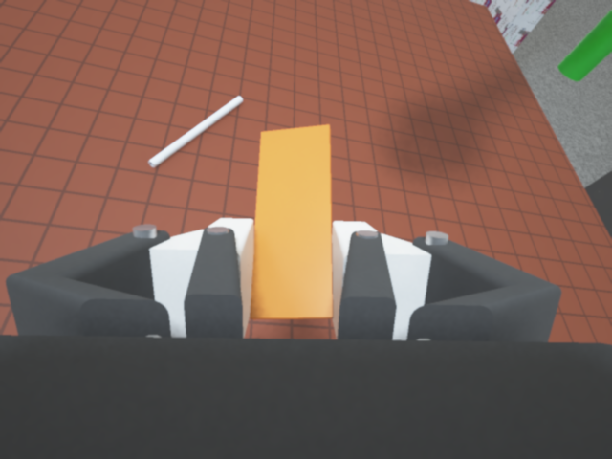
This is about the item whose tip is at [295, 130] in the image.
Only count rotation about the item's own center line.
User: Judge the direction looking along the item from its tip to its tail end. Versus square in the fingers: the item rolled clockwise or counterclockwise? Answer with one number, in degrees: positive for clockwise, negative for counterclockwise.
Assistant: 13
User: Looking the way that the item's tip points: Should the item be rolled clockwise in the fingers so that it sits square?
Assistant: yes
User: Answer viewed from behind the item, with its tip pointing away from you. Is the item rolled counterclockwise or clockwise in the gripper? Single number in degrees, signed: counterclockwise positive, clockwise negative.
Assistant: 13
